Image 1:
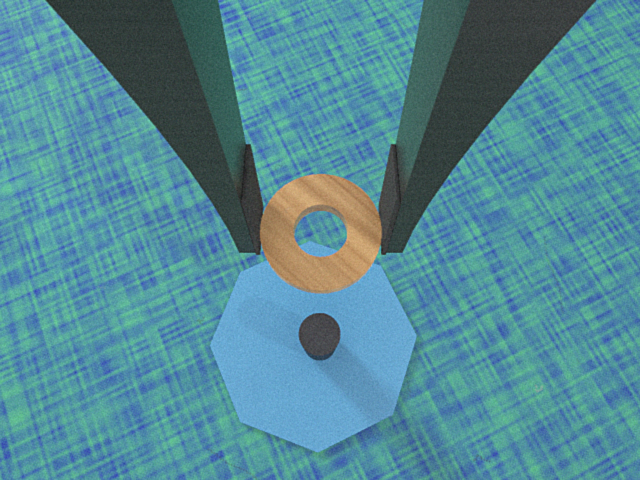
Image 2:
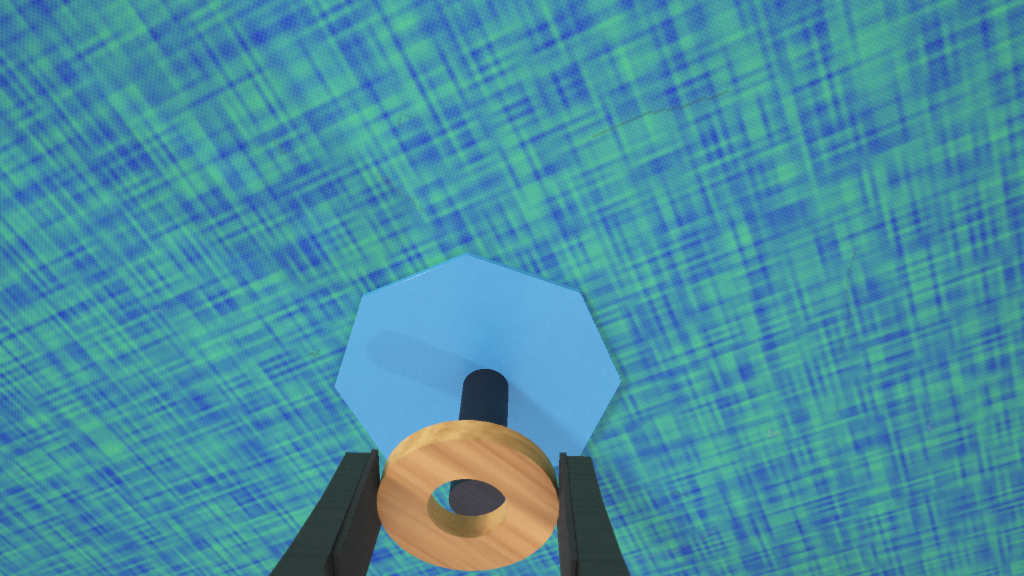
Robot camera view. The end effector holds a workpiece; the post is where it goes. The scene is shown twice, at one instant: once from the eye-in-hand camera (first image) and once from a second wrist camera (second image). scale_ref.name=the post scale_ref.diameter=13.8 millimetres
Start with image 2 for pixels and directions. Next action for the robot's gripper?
Shift the workpiece 2 mm right and 27 mm to the far side. Then push it straight on.
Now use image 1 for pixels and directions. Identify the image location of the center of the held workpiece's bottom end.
(320, 235)
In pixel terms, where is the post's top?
(319, 333)
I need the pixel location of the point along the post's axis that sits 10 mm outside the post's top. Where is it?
(319, 331)
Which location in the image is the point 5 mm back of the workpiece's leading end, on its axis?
(320, 230)
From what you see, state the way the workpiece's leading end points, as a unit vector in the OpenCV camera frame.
[0.00, 0.28, 0.96]
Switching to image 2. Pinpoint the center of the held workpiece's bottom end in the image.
(469, 487)
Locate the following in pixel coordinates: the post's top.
(476, 500)
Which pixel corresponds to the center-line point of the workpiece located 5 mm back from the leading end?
(468, 506)
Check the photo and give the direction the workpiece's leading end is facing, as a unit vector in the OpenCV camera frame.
[0.02, -0.49, 0.87]
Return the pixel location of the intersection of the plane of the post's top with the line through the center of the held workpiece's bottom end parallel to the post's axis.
(476, 414)
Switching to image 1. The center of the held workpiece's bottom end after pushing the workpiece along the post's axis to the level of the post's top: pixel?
(320, 254)
